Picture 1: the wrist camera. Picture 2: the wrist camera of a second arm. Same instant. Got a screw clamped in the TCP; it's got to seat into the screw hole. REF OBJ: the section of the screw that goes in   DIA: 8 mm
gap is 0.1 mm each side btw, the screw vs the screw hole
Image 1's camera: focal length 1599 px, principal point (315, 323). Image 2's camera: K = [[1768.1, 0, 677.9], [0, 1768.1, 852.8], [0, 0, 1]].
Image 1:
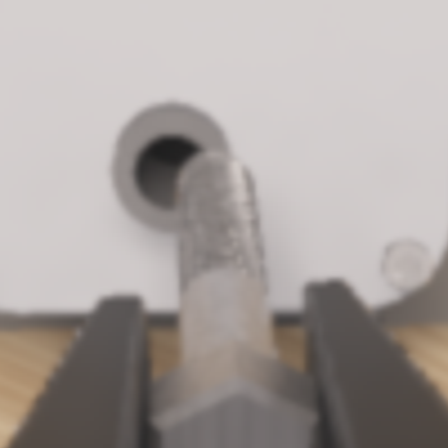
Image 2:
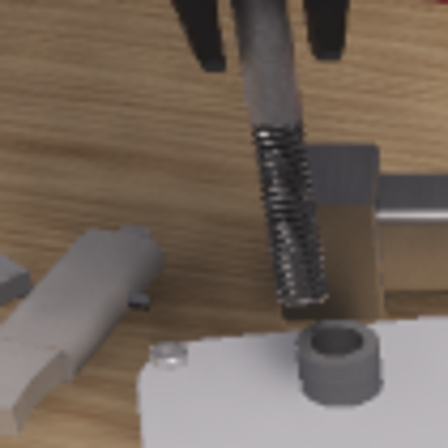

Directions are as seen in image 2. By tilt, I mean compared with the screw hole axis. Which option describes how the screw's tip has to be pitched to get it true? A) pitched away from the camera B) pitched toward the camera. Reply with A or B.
A

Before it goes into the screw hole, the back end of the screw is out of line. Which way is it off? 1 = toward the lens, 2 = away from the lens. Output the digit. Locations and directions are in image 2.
2

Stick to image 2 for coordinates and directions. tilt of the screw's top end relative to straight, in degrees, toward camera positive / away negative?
-14.5°

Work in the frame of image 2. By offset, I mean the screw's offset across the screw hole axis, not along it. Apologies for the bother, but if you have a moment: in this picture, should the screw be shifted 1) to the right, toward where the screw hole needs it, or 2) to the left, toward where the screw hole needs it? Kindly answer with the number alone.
1

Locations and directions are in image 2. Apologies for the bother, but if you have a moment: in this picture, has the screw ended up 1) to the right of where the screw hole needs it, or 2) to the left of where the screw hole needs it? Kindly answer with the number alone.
2

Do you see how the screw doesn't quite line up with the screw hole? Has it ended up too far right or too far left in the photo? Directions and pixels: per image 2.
It's ended up too far left.
